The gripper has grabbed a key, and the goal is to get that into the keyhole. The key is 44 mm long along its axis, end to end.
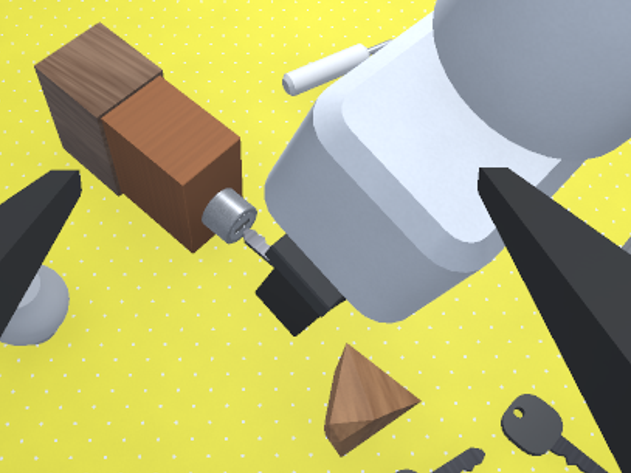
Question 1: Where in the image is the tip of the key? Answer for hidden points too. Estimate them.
(245, 231)

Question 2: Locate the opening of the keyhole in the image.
(242, 226)

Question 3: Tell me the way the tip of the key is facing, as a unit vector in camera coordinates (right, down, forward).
[-0.73, -0.58, 0.35]

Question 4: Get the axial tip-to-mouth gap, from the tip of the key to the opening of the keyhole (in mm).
2.6

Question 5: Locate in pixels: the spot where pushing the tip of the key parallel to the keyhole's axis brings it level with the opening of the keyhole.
(240, 227)

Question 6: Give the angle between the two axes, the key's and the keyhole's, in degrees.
1
